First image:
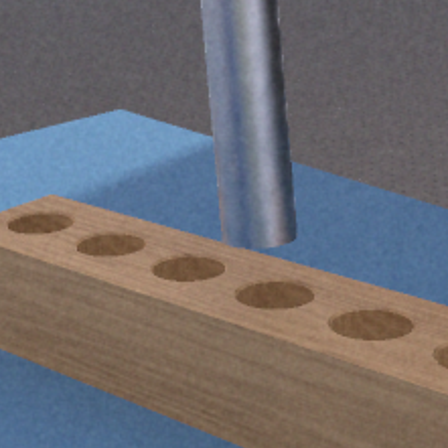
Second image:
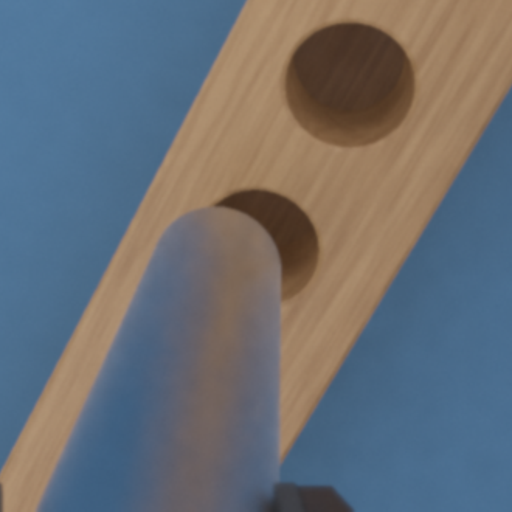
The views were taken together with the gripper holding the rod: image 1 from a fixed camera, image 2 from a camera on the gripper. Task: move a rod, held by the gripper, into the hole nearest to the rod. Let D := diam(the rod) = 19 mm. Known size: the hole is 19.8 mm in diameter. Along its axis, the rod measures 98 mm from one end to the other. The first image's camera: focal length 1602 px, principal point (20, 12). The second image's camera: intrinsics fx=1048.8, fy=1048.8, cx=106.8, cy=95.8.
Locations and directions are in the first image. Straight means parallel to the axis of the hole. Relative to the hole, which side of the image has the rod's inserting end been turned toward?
Right
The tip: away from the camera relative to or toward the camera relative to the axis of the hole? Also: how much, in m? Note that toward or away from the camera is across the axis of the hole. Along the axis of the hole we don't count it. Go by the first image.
Toward, 0.004 m
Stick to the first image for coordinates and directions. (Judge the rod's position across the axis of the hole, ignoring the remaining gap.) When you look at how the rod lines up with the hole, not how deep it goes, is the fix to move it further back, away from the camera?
Yes
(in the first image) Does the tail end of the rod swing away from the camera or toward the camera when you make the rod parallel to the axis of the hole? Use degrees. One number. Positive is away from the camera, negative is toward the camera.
-4
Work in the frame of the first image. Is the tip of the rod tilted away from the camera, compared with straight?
No
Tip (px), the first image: (259, 237)
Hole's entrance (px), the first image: (275, 293)
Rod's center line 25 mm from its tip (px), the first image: (251, 141)
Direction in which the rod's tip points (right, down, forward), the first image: [0.10, 0.99, 0.13]
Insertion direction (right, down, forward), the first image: [0.07, 0.98, 0.20]
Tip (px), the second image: (215, 269)
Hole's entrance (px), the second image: (257, 249)
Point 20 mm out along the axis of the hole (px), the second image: (246, 293)
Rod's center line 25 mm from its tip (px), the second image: (203, 326)
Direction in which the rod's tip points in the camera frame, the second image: [0.16, -0.12, 0.98]
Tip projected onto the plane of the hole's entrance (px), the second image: (227, 235)
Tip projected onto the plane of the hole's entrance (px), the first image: (262, 299)
